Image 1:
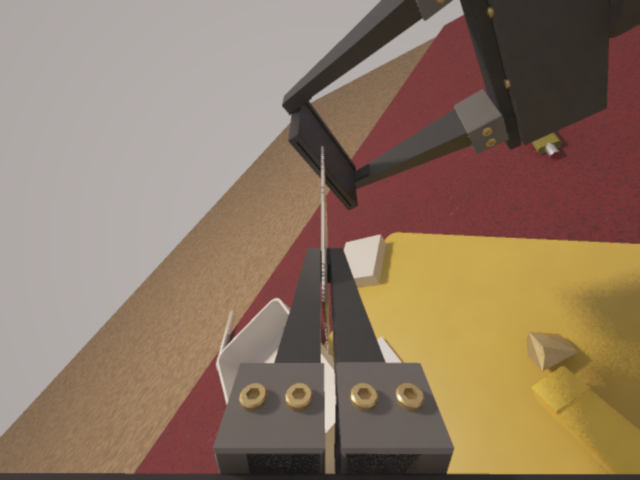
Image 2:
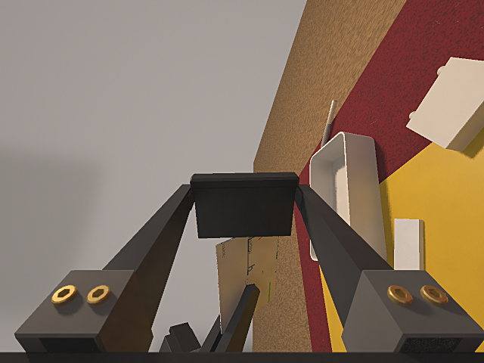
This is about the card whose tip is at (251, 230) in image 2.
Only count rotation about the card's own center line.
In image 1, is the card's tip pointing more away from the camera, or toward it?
Away
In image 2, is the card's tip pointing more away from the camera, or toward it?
Toward
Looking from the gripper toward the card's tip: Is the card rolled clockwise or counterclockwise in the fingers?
Counterclockwise
